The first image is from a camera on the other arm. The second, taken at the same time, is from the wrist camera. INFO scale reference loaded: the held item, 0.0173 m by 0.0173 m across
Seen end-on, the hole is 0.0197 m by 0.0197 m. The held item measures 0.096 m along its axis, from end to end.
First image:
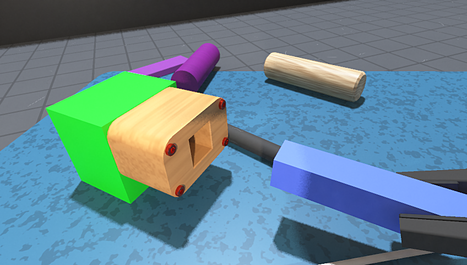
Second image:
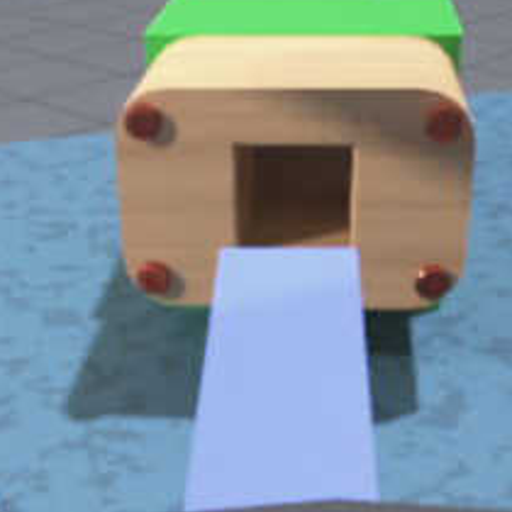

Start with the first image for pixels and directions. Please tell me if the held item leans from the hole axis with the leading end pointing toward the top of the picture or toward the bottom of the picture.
Up

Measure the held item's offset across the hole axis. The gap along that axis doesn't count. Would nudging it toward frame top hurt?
Yes

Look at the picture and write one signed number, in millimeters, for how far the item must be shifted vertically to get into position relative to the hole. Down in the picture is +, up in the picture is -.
+2.6 mm

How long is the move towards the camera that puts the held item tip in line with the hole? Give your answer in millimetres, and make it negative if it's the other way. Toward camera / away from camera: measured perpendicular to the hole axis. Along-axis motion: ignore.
-0.7

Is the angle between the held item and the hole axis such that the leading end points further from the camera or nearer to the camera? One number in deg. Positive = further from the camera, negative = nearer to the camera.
-5
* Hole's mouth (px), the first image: (201, 144)
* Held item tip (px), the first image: (277, 162)
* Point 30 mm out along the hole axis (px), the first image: (248, 158)
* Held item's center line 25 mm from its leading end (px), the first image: (327, 179)
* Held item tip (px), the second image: (288, 307)
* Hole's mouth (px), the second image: (294, 203)
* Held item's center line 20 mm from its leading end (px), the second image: (285, 393)
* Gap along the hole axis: 45.9 mm
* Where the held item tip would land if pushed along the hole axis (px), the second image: (301, 190)
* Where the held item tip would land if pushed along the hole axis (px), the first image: (202, 140)

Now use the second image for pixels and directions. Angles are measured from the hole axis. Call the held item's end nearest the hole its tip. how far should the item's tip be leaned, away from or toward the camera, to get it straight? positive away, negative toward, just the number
+4°

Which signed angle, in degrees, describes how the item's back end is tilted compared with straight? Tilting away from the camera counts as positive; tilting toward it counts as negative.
+4°

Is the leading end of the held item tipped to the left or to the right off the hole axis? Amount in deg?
3 deg left

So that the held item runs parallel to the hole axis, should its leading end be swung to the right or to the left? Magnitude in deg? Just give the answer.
3 deg right
